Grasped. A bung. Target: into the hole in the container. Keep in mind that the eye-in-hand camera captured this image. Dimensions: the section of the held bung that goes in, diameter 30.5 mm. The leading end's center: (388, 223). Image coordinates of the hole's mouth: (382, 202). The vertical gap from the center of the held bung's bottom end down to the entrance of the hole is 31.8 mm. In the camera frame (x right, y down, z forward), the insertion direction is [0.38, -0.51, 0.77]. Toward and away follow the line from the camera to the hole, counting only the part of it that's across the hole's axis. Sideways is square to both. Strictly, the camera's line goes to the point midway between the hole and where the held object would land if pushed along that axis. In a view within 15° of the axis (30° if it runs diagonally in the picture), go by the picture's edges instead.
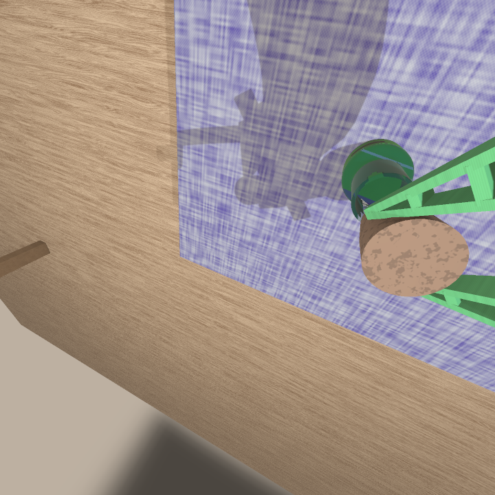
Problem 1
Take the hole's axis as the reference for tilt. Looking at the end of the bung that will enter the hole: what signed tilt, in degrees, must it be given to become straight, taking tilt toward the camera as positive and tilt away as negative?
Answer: 4°
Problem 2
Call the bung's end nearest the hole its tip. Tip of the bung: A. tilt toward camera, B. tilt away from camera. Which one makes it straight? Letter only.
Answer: A
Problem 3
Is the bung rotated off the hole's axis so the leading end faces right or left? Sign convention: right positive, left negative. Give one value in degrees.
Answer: -5
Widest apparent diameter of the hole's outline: 59 px
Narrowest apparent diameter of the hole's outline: 46 px
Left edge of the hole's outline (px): (356, 210)
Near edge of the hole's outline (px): (375, 179)
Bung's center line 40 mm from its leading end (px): (410, 260)
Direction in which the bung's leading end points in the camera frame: [0.34, -0.43, 0.84]
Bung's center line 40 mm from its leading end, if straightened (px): (401, 268)
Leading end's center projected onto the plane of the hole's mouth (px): (382, 202)
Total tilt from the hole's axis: 6°
